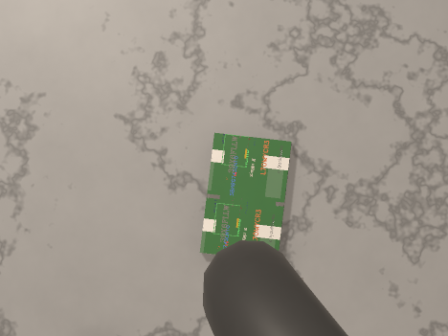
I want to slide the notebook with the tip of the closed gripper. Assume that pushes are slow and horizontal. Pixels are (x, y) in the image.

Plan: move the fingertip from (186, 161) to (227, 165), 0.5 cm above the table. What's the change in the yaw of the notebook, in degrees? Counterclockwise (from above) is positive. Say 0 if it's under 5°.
-12
